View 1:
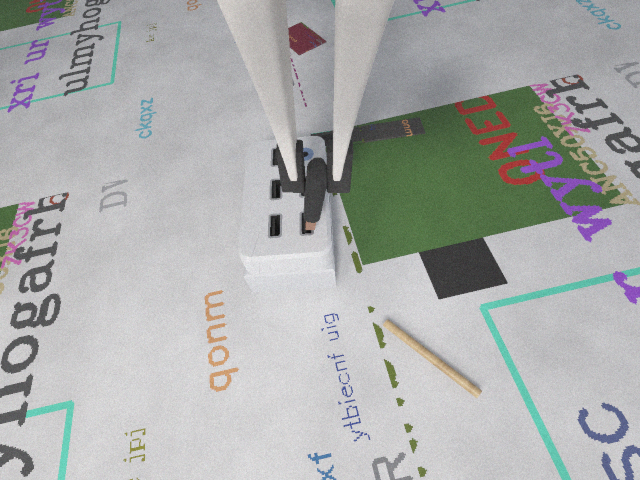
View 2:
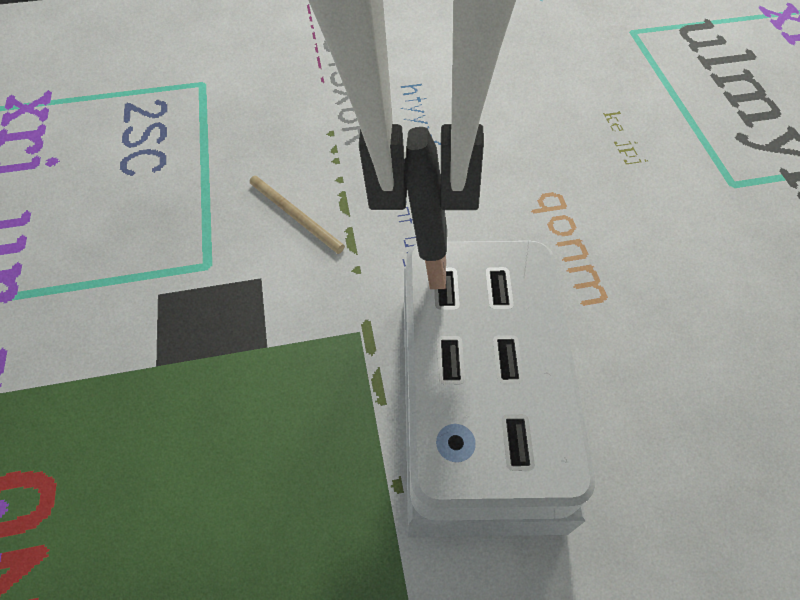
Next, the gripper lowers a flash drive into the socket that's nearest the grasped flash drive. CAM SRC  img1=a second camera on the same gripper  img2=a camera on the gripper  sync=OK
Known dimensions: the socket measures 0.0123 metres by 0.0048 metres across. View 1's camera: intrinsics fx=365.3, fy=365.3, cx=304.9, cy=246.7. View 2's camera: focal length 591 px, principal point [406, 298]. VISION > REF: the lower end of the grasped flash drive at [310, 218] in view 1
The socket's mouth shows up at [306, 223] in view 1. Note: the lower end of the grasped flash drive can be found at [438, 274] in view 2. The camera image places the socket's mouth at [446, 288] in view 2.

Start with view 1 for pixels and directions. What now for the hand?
Swing the flash drive's back end 7 deg to the left and 13 deg further from the camera, pivoting on its bottom. Turn it 4 deg anticlockwise, as seen from its back end. Shift the flash drive 2.4 mm to the left and 1.5 mm further from the camera. Then guide it straight in.
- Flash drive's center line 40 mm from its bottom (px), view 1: [316, 175]
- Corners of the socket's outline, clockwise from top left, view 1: [301, 213], [311, 212], [311, 233], [301, 234]
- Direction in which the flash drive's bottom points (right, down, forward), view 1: [-0.04, 0.33, 0.94]
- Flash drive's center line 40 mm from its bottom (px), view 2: [420, 155]
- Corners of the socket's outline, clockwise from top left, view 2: [437, 270], [453, 270], [455, 306], [438, 306]
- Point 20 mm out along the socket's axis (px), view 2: [451, 247]
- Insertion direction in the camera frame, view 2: [-0.01, 0.53, 0.85]
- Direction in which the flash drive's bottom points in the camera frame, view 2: [0.15, 0.68, 0.72]
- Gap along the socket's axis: 5.3 mm
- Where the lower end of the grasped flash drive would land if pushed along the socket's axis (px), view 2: [437, 284]
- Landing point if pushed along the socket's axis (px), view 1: [311, 224]

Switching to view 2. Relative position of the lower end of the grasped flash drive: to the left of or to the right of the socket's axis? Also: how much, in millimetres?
Left, 2.7 mm

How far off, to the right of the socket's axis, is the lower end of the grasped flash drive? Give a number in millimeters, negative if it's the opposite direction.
-2.7

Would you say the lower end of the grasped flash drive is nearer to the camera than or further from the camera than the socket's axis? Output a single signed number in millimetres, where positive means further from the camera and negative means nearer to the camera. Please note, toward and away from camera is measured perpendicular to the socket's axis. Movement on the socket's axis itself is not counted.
0.9

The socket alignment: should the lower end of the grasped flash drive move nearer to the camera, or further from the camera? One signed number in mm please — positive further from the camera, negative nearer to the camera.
-0.9
